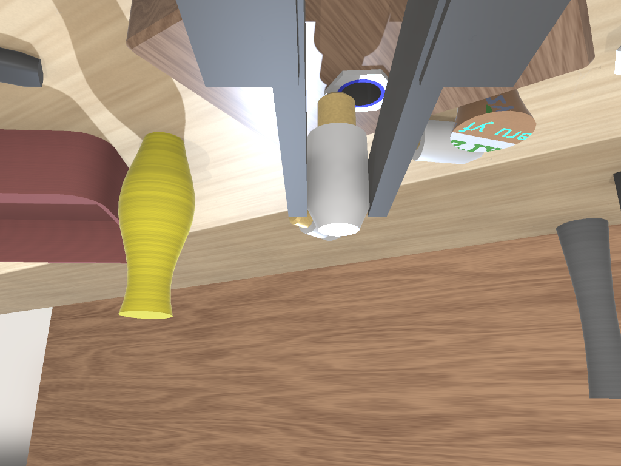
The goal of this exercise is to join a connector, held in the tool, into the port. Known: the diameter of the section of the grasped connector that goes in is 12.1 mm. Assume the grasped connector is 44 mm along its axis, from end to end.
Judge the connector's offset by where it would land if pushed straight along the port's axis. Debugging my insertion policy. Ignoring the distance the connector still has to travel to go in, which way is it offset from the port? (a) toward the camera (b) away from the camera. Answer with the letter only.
a
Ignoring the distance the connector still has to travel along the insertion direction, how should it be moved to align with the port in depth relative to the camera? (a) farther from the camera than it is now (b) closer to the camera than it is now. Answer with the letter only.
a
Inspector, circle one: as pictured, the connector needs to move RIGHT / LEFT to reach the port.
Right
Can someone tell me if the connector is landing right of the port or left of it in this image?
It's landing left of it.
